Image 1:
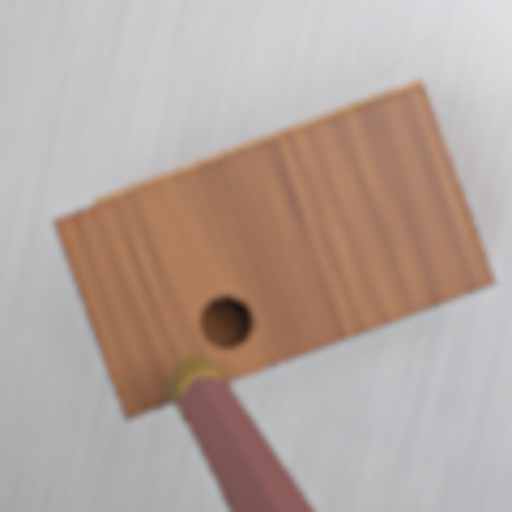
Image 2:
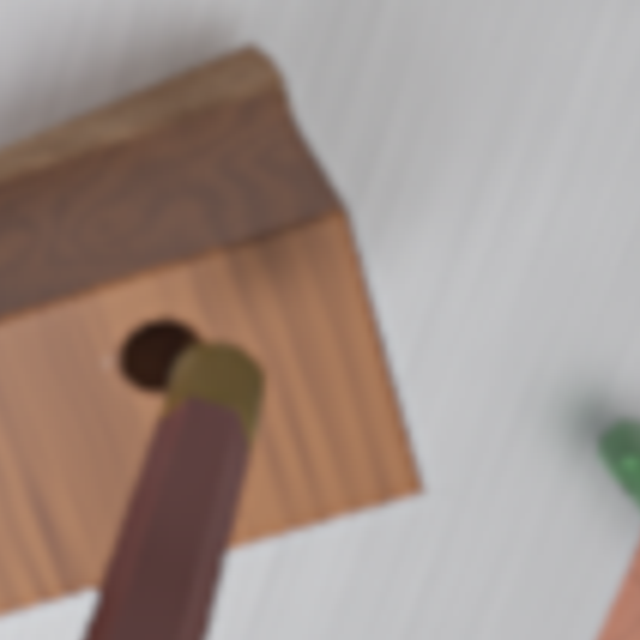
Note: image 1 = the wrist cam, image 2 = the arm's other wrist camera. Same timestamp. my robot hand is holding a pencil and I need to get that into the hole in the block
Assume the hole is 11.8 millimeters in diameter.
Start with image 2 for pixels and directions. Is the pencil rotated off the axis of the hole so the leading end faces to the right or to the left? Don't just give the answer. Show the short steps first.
Leading end at [221, 378]
30 mm back along its center line: [181, 515]
If it were straight, that would be at [274, 529]
The difference has a component of 84.1 px to the left
At about 9.9 px/mm, that's 84.1 / 9.9 = 8.5 mm
Its rear end leans asin(8.5 / 30) = 16° that way, so its leading end points to the right
=> Right

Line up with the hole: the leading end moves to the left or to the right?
Left

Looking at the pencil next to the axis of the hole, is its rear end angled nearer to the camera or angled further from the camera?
Nearer

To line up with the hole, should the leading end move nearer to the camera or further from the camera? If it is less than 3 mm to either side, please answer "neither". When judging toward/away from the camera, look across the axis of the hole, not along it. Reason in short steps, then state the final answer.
Image 2: leading end at [221, 378], hole at [162, 357]
Image 1: leading end at [195, 381], hole at [226, 322]
Let g be the gap along the axis, d the offset away from image 2's camera, and s the offset to the right in image 2
s ≈ 6.1 mm
In image 2 it looks 4.3 mm out along the axis: 0.52 g + 0.86 d - 0.02 s = 4.3
In image 1 it looks 12.8 mm out along the axis: 0.23 g - 0.55 d + 0.8 s = 12.8
Solving: g = 19.1 mm, d = -6.4 mm
=> Further

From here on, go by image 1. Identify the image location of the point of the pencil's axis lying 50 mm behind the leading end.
[242, 463]

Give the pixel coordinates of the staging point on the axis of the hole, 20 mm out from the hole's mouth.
[212, 342]

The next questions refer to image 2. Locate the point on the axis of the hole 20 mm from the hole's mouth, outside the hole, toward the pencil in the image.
[186, 440]

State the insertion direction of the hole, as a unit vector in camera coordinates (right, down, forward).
[0.00, -0.43, 0.90]

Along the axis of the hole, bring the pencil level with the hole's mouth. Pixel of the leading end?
[194, 303]

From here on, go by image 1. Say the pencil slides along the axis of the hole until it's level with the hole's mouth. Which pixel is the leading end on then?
[209, 359]
